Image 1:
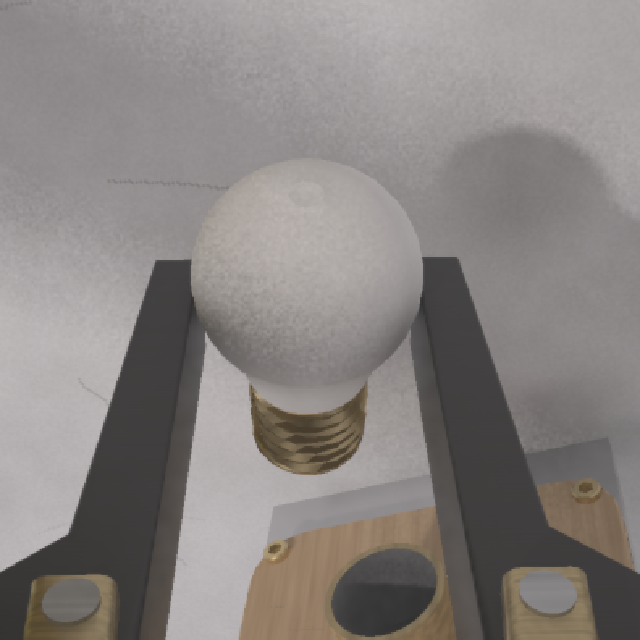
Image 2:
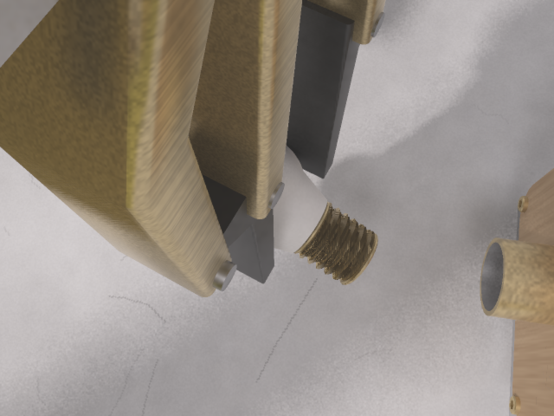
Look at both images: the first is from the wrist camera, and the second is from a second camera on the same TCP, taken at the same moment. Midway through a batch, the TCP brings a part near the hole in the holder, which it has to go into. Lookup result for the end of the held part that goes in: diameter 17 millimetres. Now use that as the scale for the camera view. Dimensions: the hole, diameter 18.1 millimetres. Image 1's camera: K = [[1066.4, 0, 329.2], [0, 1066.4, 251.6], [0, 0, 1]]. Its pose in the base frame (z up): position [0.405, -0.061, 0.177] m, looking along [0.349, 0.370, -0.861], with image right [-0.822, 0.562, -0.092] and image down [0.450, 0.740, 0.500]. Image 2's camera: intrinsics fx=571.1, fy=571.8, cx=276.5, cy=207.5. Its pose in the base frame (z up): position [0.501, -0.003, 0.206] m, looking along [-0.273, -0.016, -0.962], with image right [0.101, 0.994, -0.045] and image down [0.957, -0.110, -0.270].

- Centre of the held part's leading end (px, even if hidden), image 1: x=308, y=428
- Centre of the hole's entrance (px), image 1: x=383, y=590
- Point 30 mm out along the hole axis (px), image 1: x=320, y=453
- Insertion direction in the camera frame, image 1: [0.34, 0.83, 0.45]
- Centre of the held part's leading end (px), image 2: x=360, y=259
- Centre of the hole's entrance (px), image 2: x=491, y=276
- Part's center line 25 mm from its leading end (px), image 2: x=283, y=209
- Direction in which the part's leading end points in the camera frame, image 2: [0.83, 0.54, 0.13]
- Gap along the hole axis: 34.4 mm
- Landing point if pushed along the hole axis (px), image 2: x=490, y=278
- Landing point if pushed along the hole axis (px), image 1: x=381, y=587

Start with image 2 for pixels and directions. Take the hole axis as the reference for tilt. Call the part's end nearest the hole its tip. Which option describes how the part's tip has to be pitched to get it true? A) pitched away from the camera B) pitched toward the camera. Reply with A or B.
B

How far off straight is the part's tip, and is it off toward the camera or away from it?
15.1°, away from the camera

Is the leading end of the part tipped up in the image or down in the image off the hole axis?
Down

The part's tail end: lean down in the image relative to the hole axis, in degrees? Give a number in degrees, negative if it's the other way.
-24.3

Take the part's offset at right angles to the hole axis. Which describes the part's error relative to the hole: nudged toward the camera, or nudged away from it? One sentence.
It's nudged away from the camera.

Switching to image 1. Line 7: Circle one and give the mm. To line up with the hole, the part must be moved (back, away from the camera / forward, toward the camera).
Forward, toward the camera, 0.8 mm
